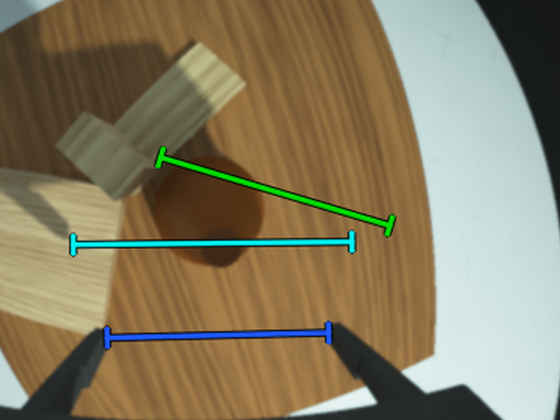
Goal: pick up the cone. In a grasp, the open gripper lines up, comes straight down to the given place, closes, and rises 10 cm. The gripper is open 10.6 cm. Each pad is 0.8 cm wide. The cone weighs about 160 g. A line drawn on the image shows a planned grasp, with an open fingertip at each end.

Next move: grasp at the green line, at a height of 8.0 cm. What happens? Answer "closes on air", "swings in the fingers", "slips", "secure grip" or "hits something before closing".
closes on air
